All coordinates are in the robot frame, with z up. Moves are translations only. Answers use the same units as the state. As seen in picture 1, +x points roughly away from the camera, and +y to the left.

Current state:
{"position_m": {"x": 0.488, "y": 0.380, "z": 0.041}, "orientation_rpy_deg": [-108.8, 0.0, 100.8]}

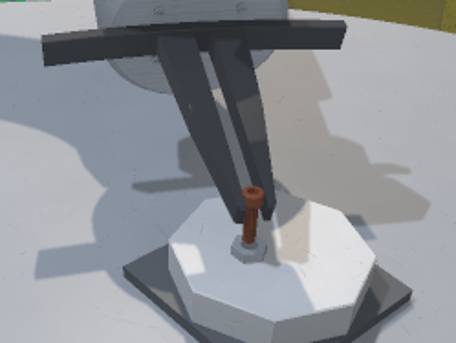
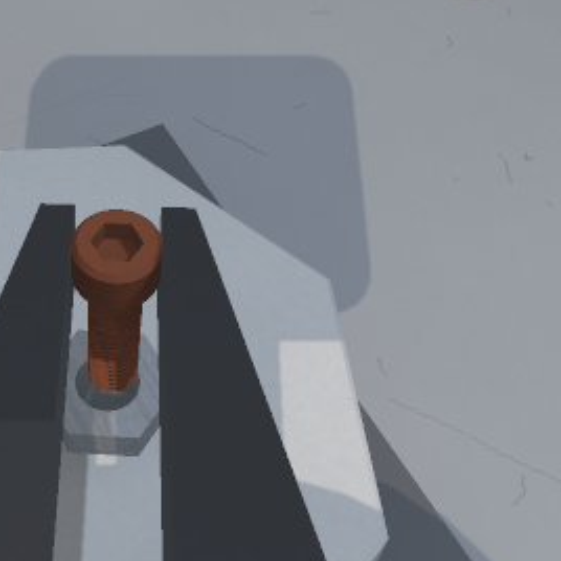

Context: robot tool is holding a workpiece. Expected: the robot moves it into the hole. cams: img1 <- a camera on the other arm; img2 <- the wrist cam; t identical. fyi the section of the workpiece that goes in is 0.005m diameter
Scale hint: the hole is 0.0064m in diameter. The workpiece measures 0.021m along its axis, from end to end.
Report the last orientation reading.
[-108.8, 0.0, 100.8]
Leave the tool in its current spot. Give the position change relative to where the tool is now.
{"x": 0.000, "y": 0.000, "z": 0.000}
